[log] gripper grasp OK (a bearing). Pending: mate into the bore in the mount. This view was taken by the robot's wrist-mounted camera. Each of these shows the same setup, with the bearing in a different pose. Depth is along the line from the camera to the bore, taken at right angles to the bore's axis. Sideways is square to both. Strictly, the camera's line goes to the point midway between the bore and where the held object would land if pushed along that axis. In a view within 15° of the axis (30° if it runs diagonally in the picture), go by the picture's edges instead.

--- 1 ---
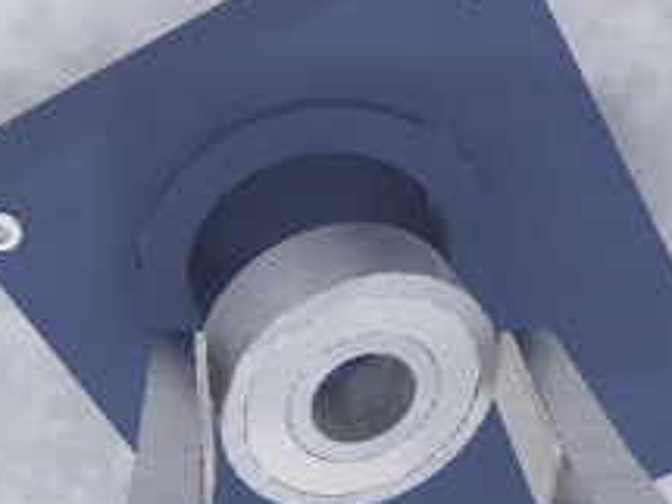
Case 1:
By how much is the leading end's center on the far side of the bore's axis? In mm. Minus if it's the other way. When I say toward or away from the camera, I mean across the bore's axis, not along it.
+2
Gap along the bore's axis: 12 mm

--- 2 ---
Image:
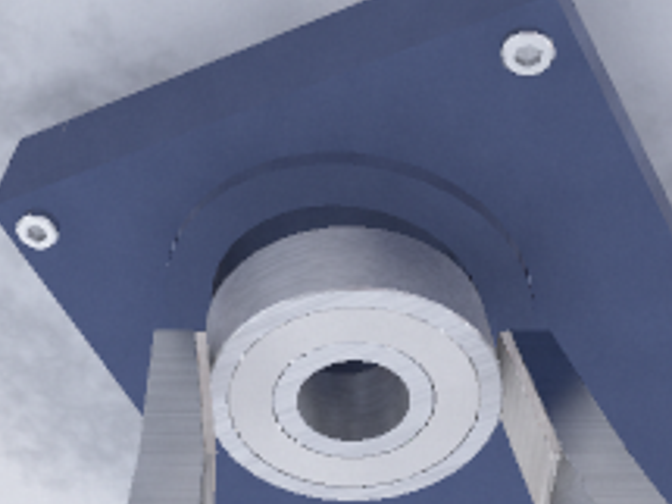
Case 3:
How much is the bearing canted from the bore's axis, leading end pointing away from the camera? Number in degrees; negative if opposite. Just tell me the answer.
+1
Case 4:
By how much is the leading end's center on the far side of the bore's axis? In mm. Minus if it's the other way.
-4
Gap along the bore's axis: 9 mm

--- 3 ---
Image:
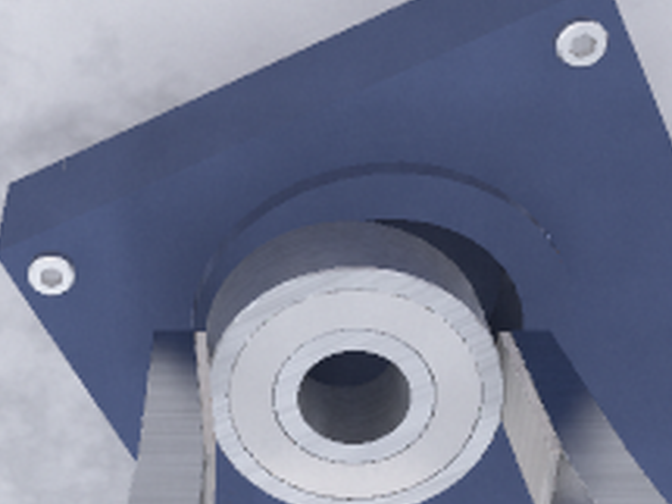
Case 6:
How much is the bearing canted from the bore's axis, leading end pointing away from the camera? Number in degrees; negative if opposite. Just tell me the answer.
+4
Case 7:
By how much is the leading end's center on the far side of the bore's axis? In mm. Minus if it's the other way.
-2
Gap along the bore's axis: 2 mm

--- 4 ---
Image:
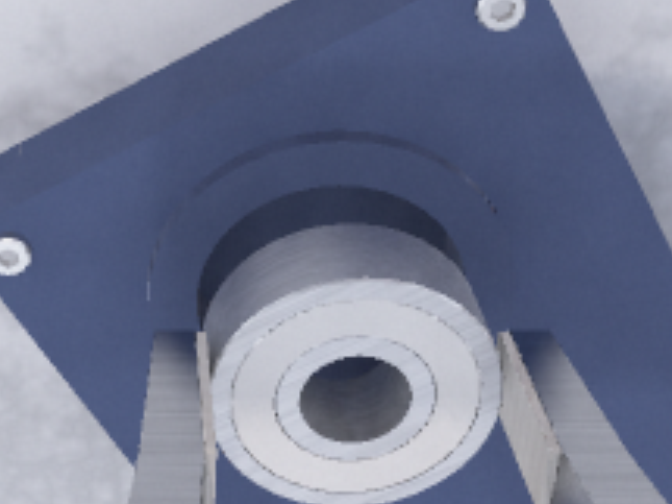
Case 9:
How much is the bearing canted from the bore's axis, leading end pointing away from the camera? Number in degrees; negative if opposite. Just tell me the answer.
0
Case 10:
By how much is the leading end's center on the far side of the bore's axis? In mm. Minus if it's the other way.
0
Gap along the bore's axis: 8 mm

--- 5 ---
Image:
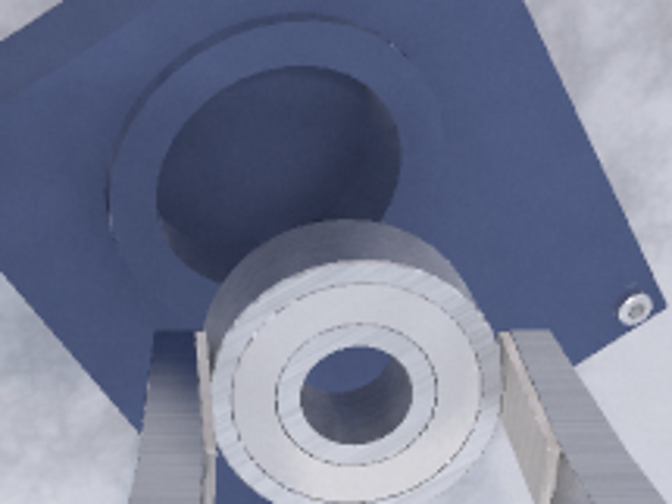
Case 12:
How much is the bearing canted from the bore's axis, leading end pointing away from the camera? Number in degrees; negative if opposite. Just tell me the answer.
+13
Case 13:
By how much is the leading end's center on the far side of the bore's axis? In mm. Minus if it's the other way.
+11
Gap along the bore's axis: 21 mm
